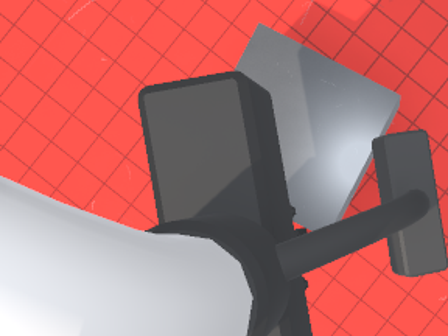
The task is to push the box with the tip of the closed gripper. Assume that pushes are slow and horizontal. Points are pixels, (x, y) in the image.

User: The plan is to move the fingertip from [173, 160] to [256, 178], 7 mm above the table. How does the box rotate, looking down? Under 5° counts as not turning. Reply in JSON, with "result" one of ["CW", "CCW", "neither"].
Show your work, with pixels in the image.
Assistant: In the image, it goes mostly right.
The center of mass is at [299, 133]. Projected to the push's height, it's at [304, 135].
The push's line passes below the center of mass.
Pushing right, below the center of mass, turns it counterclockwise.
Answer: {"result": "CCW"}
